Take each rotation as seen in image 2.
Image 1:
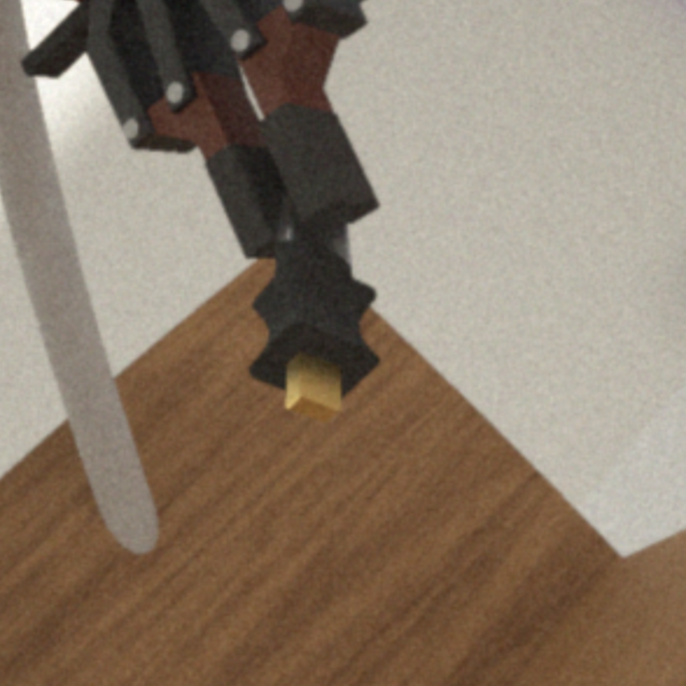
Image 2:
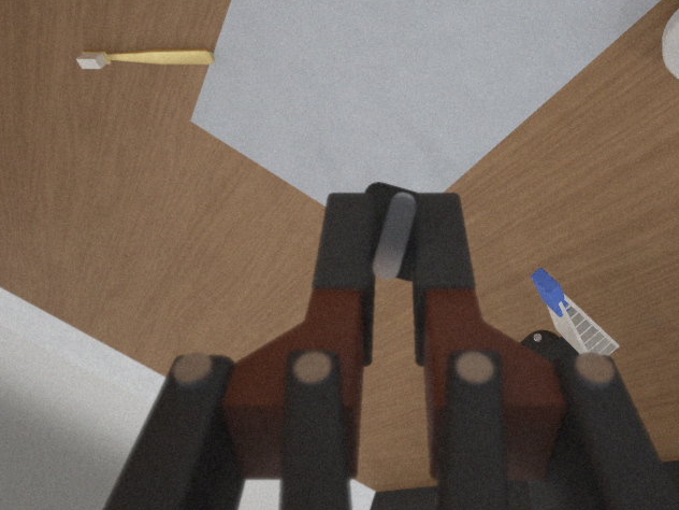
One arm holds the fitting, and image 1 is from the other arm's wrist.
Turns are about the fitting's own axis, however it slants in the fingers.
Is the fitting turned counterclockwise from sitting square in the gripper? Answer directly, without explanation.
no

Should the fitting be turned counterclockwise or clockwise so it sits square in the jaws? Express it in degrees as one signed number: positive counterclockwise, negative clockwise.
16

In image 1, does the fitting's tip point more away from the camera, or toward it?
toward
